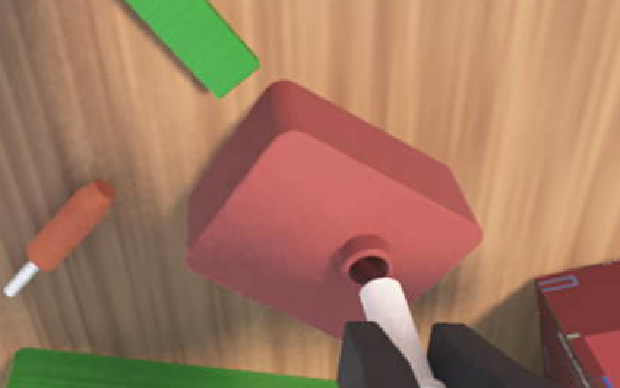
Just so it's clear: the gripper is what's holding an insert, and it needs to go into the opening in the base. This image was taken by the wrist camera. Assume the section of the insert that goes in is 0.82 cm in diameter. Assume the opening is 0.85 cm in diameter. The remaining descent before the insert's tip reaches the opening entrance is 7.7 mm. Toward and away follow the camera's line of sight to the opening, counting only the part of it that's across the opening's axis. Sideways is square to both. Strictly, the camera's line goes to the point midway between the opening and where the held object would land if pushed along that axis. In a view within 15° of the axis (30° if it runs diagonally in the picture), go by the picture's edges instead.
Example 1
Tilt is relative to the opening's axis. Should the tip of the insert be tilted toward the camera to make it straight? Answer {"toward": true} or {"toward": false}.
{"toward": false}
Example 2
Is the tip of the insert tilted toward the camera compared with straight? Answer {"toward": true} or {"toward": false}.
{"toward": true}
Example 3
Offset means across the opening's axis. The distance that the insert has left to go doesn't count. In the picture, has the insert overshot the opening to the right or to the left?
It has overshot to the right.
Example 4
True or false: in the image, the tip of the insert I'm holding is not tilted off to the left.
False
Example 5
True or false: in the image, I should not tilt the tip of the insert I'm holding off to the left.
True
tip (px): [380, 291]
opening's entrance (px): [368, 270]
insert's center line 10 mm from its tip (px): [392, 327]
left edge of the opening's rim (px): [349, 275]
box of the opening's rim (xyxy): [348, 255, 389, 284]
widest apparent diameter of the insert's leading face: 41 px
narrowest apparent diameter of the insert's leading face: 24 px
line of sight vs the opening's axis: 41°
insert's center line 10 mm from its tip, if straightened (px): [389, 324]
